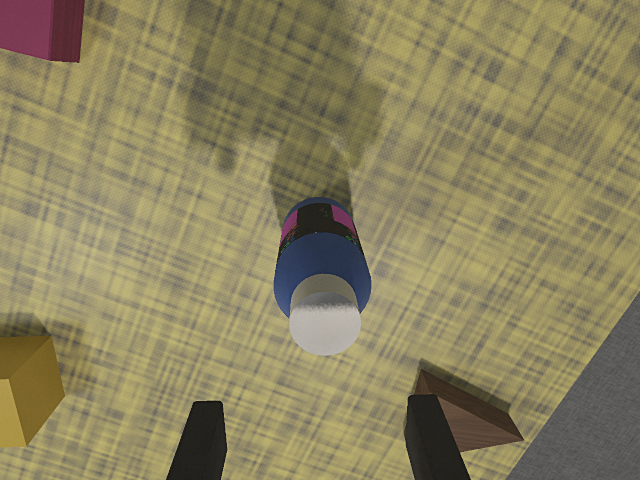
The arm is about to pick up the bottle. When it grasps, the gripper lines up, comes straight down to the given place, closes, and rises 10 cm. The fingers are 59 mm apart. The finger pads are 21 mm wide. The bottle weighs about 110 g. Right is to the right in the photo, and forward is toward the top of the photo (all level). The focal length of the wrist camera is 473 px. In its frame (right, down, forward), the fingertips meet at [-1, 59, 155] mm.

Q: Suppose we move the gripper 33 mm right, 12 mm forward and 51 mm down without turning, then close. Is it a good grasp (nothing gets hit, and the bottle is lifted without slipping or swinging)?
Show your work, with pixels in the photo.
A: Open fingertips: [322, 314] and [461, 311]
Their height above the table: 101 mm
Way in: a finger hits the bottle at [303, 313].
Answer: No

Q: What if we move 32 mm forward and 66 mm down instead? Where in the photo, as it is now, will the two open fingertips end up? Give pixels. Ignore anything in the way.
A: [246, 260] and [380, 256]
